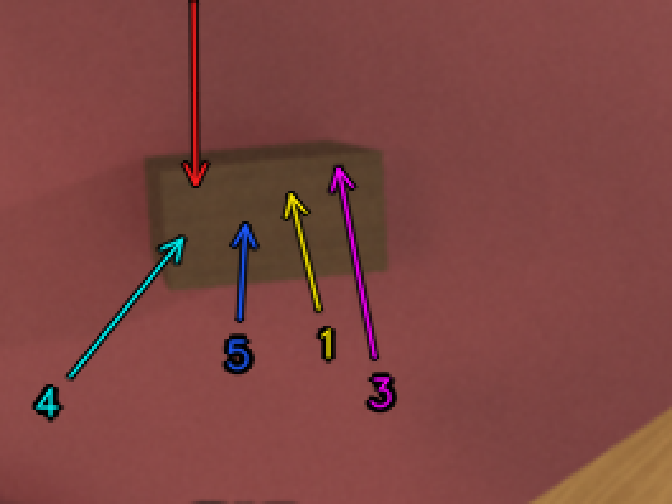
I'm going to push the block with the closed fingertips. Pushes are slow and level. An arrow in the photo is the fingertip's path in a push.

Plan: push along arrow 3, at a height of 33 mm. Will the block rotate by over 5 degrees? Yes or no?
Yes

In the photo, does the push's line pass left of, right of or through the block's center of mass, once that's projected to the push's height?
Right of it

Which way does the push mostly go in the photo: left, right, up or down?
up
